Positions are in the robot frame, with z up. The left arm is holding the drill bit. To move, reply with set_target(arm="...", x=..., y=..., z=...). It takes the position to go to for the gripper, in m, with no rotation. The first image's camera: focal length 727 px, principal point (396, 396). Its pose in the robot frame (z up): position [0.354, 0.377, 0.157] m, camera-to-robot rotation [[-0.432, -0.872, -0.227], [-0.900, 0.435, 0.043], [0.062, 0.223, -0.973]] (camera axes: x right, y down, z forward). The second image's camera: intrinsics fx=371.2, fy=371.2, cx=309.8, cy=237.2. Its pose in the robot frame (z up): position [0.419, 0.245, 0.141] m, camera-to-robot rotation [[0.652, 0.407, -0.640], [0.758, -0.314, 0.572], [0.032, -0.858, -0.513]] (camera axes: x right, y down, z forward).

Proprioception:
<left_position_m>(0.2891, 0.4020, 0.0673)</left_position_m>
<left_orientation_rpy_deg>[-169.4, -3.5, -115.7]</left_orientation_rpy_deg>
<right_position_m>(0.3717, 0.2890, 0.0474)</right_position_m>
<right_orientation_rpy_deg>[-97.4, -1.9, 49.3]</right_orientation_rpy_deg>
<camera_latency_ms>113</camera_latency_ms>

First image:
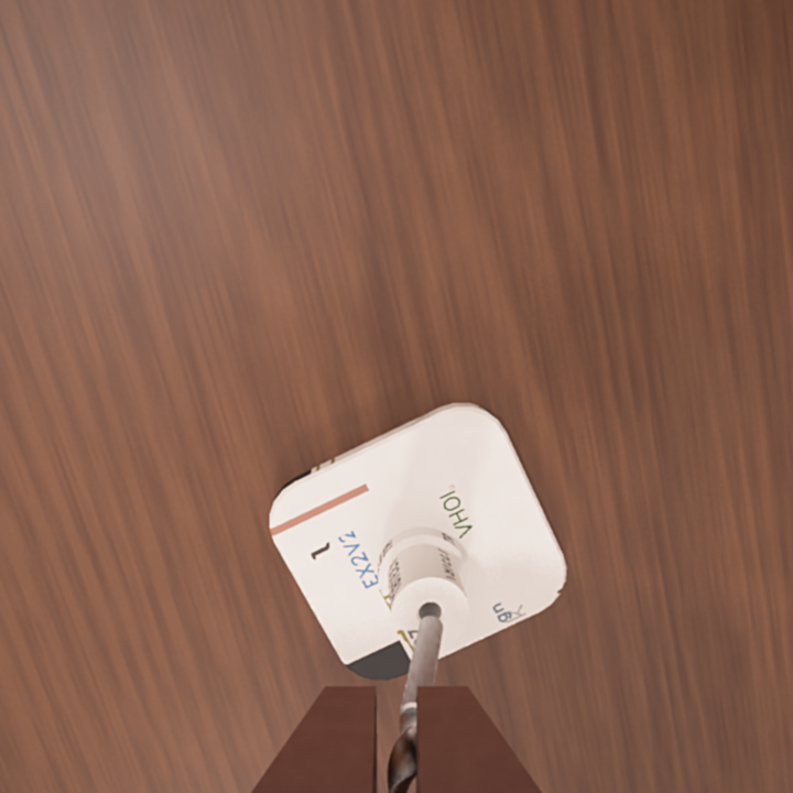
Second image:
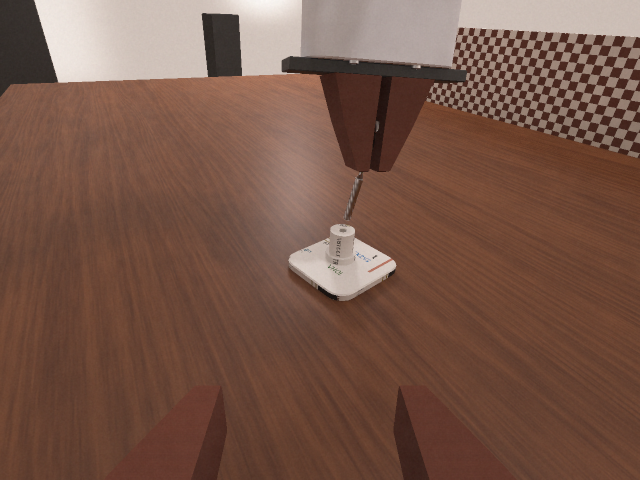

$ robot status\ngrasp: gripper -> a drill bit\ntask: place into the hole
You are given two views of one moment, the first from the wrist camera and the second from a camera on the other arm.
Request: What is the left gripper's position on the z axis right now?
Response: 0.0673
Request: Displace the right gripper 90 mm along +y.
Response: set_target(arm="right", x=0.3717, y=0.3790, z=0.0474)
